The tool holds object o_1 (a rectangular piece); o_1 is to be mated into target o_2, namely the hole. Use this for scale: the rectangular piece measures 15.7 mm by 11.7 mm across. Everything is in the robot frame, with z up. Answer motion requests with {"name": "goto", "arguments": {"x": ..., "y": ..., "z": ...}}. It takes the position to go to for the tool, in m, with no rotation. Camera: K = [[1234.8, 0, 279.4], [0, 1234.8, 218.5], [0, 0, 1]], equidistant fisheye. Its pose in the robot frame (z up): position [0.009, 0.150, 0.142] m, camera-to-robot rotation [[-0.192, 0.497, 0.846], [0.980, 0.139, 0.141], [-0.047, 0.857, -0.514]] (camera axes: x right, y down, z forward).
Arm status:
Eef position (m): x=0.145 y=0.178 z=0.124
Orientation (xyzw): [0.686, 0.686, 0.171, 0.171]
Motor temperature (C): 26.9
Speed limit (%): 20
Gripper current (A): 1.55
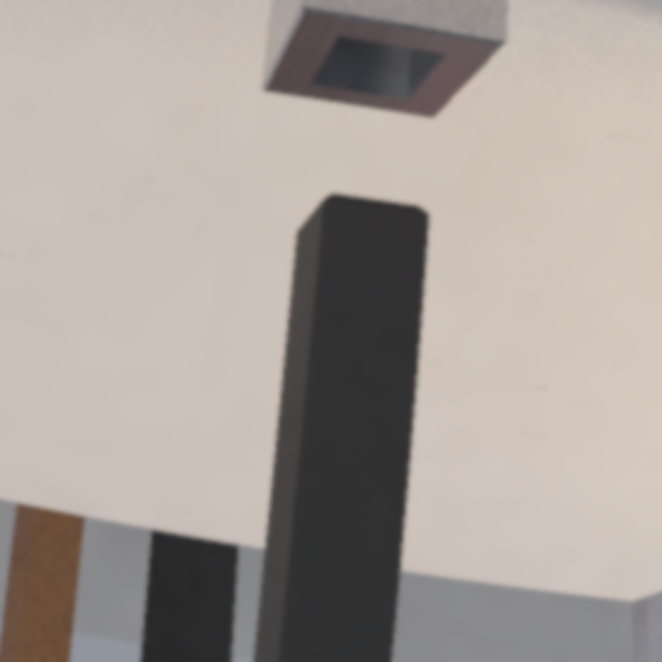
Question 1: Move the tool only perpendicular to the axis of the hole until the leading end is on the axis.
{"name": "goto", "arguments": {"x": 0.145, "y": 0.178, "z": 0.124}}
